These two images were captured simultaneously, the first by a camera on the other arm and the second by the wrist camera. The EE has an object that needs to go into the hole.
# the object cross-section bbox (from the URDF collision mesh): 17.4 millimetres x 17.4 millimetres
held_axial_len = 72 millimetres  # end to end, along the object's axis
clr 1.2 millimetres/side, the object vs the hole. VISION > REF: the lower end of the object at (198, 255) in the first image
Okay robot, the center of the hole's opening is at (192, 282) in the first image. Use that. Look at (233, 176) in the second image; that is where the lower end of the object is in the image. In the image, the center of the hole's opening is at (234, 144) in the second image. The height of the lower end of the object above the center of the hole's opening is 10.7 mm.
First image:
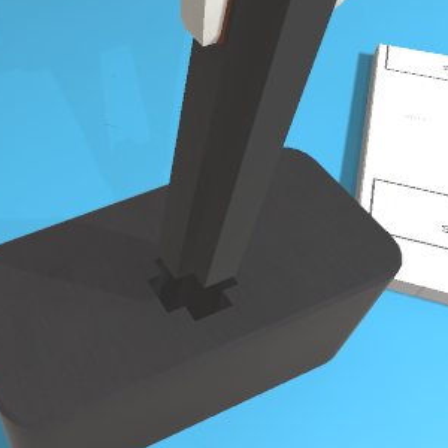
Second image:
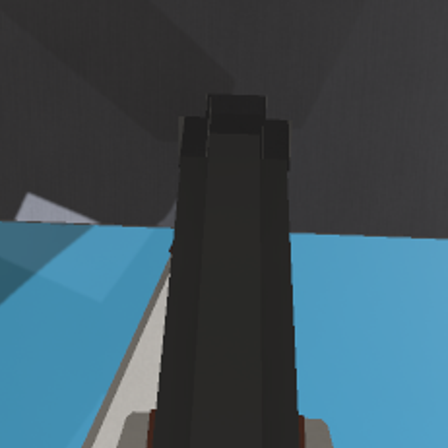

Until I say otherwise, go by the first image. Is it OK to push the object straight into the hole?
Yes. It's lined up and straight, so guide it straight in.
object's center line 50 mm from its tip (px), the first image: (249, 65)
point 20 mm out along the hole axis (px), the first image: (205, 230)
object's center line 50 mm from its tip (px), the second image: (227, 384)
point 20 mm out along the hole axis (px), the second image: (231, 208)
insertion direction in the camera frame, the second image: [0.05, -0.42, 0.90]
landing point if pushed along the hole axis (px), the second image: (235, 143)
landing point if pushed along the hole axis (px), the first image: (192, 281)
